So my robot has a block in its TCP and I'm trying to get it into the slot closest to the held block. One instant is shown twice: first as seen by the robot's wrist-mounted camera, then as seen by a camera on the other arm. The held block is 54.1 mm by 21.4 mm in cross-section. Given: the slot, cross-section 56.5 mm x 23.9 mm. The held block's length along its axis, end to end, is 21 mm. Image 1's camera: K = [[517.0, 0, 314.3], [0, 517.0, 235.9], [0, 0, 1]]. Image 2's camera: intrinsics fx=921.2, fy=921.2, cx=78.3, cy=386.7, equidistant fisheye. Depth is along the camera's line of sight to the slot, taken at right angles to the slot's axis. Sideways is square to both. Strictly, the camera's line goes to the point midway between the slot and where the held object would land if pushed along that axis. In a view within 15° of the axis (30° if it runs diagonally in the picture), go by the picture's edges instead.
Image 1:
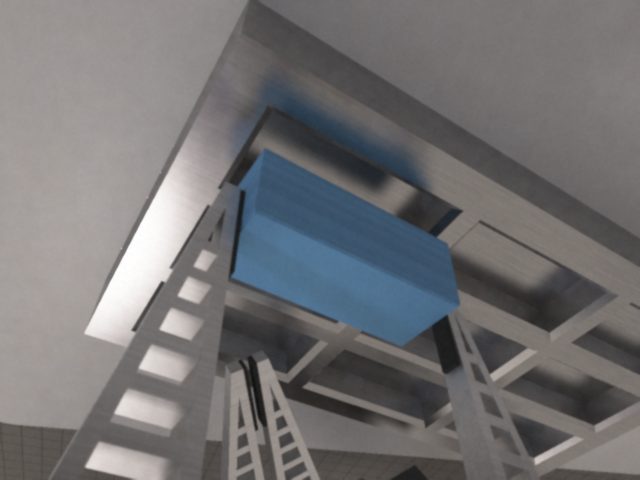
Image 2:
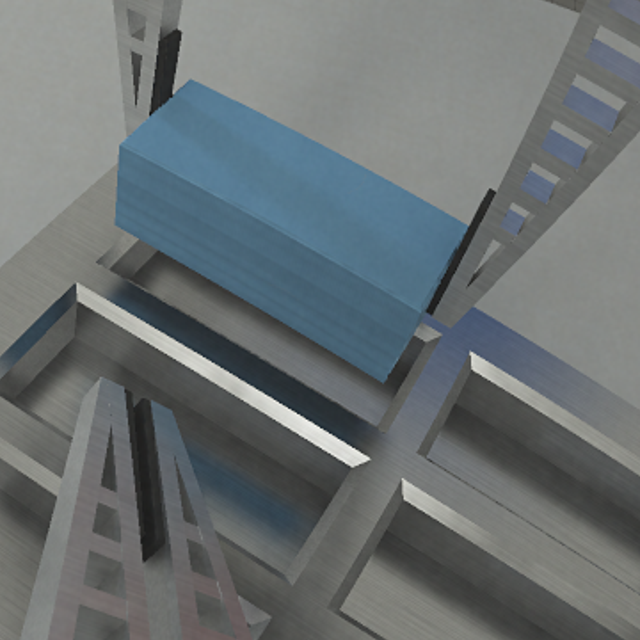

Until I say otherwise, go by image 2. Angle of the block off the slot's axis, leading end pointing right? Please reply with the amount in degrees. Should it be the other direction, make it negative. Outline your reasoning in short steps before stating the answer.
Leading end at (275, 263)
20 mm back along its center line: (297, 184)
If it were straight, that would be at (302, 178)
The difference has a component of 3.0 px left
At about 6.28 px/mm, that's 3.0 / 6.28 = 0.5 mm
Its back end leans asin(0.5 / 20) = 1° that way, so its leading end points right
Final answer: 1

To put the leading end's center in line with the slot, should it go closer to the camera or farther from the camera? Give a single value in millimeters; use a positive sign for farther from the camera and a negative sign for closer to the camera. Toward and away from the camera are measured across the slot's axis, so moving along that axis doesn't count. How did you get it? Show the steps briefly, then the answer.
Image 2: leading end at (275, 263), slot at (273, 297)
Image 1: leading end at (338, 224), slot at (343, 199)
Let g be the gap along the axis, d the offset away from image 2's camera, and s the offset to the right in image 2
s ≈ -1.6 mm
In image 2 it looks 5.9 mm out along the axis: 0.69 g + 0.73 d = 5.9
In image 1 it looks 6.0 mm out along the axis: 0.6 g - 0.73 d + 0.32 s = 6.0
Solving: g = 9.6 mm, d = -1.0 mm
Final answer: 1.0

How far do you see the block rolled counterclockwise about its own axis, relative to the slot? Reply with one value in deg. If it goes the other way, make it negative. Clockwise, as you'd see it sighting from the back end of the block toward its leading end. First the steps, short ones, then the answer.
Across its leading end, its midline runs from (150, 193) to (406, 340)
Matched to the slot, that would run from (150, 194) to (407, 339)
So it's rolled about 1° clockwise
Final answer: -1

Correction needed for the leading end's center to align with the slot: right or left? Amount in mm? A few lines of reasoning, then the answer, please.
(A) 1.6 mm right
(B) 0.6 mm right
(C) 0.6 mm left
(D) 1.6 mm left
Leading end at (275, 263), slot at (273, 297)
Gap along the axis ≈ 9.6 mm
Pushed straight in, it lands at (264, 298)
Its miss has a component of 8.7 px left
Scale that way ≈ 5.45 px/mm
Offset = 8.7 / 5.45 = 1.6 mm
Final answer: A

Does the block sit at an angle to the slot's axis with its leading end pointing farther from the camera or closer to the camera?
farther

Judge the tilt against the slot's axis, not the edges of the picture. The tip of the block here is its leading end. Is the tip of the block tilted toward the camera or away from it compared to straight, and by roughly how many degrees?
Away from the camera, 5°

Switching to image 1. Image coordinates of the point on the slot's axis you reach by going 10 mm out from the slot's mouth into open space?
(345, 223)

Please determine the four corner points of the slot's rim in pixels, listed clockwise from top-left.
(272, 115), (453, 212), (399, 266), (227, 186)

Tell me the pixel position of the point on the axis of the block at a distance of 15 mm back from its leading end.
(338, 269)

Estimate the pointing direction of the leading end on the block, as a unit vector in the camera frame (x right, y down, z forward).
[0.03, -0.71, 0.70]

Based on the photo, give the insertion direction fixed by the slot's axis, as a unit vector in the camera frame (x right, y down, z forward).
[-0.02, -0.66, 0.75]

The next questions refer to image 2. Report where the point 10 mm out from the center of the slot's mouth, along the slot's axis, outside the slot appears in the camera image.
(286, 260)

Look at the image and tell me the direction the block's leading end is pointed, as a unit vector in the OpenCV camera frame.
[-0.01, 0.51, 0.86]

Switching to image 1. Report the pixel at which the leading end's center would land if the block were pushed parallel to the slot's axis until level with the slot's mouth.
(336, 201)

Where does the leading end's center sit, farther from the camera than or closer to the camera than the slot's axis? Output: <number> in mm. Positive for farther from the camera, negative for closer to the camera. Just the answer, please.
0.3

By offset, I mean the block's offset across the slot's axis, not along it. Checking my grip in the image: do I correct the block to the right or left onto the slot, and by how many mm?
Right, 1.9 mm

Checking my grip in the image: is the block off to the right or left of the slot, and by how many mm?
Left, 1.9 mm
